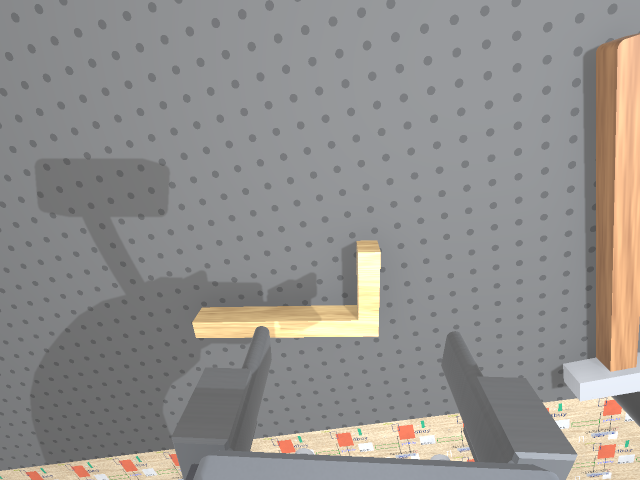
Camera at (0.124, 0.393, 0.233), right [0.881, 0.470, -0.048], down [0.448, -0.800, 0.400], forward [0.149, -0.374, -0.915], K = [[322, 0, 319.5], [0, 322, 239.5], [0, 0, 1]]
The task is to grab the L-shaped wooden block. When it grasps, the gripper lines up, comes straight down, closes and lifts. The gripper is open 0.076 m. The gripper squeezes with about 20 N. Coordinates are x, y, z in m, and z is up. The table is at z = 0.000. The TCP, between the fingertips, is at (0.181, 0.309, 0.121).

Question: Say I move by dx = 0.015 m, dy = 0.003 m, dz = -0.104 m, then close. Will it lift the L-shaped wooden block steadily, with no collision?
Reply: Yes.

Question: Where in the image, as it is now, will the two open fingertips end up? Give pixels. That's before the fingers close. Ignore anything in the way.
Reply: (316, 253) and (419, 254)

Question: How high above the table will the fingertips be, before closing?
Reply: 0.017 m

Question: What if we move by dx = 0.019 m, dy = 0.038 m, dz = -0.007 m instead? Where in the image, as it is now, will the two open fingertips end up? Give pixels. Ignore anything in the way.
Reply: (349, 291) and (530, 295)

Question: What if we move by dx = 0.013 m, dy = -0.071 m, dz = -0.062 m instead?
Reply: (262, 357) and (369, 361)

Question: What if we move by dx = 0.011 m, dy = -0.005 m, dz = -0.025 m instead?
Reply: (295, 327) and (440, 331)

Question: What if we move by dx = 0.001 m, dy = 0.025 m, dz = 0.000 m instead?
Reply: (297, 305) and (483, 309)

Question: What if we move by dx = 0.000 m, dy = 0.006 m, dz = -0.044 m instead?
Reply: (290, 282) and (426, 285)

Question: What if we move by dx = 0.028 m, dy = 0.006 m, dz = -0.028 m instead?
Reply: (333, 321) and (478, 324)

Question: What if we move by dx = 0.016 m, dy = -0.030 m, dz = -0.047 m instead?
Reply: (288, 335) and (411, 339)
